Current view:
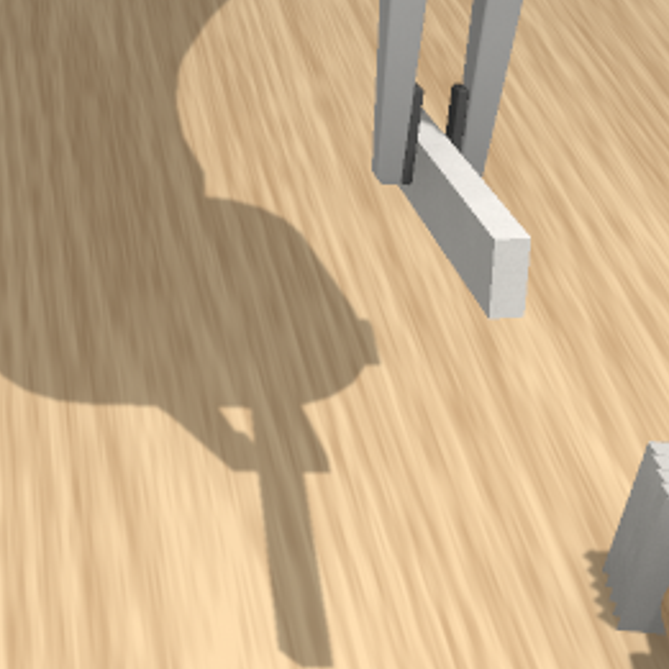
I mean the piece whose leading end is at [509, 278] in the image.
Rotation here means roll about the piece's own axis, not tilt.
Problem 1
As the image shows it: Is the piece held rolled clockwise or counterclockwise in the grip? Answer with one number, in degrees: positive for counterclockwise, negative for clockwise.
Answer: 5
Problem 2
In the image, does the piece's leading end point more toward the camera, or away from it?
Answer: toward
